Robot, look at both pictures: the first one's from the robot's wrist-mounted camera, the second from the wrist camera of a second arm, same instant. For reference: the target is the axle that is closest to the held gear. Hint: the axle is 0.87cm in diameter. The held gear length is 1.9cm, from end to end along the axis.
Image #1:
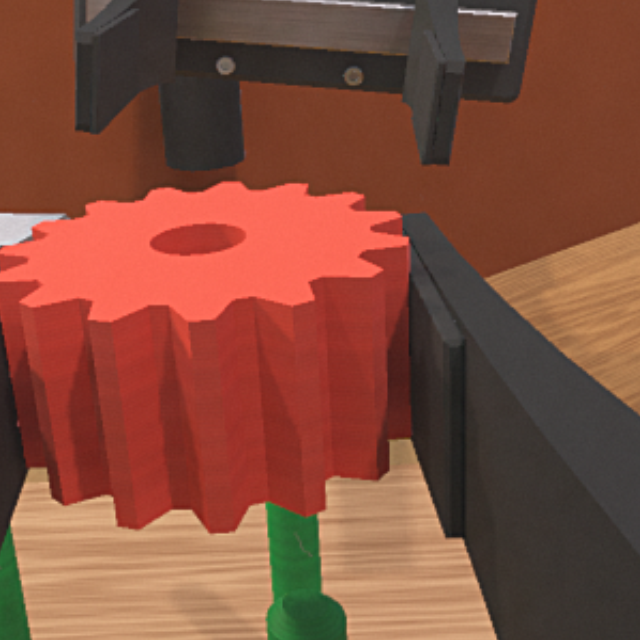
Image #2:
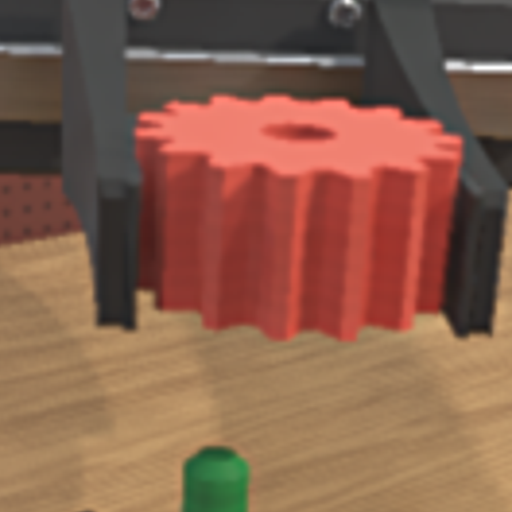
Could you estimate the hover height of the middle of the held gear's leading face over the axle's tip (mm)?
23.4 mm
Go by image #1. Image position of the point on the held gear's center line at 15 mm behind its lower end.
(201, 279)
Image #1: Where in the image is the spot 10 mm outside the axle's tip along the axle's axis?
(300, 525)
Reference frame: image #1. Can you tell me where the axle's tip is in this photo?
(305, 603)
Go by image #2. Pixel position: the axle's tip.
(217, 453)
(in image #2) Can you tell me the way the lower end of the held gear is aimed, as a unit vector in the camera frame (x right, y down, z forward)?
[-0.05, 0.93, 0.36]
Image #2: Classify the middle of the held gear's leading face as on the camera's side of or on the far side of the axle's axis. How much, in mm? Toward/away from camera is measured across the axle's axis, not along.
far side, 0.5 mm
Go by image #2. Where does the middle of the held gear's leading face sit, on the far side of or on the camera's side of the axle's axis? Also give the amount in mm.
far side, 0.5 mm
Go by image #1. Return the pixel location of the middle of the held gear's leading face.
(215, 416)
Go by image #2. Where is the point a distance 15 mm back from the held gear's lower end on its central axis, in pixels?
(296, 165)
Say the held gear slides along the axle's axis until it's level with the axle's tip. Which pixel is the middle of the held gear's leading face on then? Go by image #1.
(233, 605)
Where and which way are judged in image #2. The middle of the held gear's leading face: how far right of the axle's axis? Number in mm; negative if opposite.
7.8
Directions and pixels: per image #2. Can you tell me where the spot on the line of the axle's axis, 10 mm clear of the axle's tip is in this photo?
(220, 382)
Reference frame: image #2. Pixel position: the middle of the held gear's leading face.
(288, 283)
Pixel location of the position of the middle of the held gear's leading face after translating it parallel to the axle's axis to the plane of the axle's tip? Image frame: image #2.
(277, 455)
